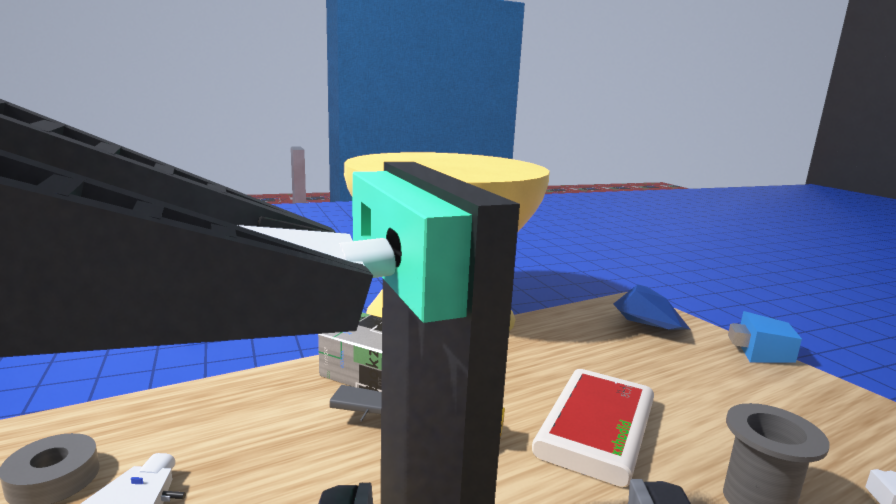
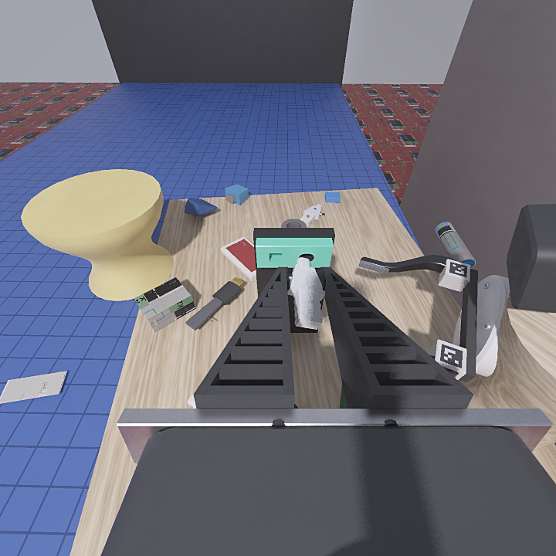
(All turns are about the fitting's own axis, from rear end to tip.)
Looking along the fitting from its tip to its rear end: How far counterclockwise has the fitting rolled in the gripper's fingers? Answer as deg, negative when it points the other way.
18
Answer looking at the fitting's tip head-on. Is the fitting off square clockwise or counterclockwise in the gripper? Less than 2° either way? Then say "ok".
counterclockwise
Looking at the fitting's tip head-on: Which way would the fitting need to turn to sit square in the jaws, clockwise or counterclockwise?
clockwise
